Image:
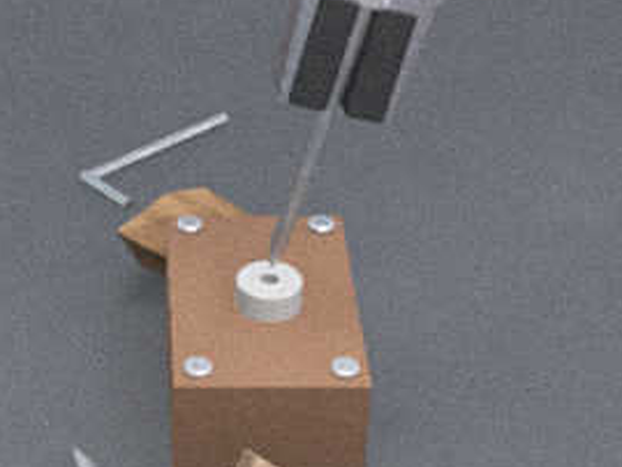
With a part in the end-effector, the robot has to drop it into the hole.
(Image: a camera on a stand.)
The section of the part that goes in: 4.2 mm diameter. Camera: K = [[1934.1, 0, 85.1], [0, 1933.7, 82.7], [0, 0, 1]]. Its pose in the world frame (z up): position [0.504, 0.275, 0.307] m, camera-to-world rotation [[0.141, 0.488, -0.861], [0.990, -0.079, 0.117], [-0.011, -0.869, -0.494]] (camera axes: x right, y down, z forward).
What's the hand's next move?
Tilt the part's upper end 15° left, pivoting on its leading end. Then slide it straight in.
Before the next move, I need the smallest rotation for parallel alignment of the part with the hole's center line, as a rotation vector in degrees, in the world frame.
[15, -2, 0]
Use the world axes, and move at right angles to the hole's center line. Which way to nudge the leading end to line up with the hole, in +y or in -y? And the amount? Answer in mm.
0 mm
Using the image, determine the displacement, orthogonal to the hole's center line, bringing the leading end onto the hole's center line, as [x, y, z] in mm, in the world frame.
[0.0, 0.0, 0.0]
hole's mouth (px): (269,278)
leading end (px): (270,267)
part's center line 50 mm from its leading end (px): (334,89)
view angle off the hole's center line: 55°
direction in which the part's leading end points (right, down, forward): [-0.25, 0.84, 0.48]
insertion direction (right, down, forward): [0.01, 0.87, 0.49]
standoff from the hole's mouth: 3 mm
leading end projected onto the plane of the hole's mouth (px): (269,278)
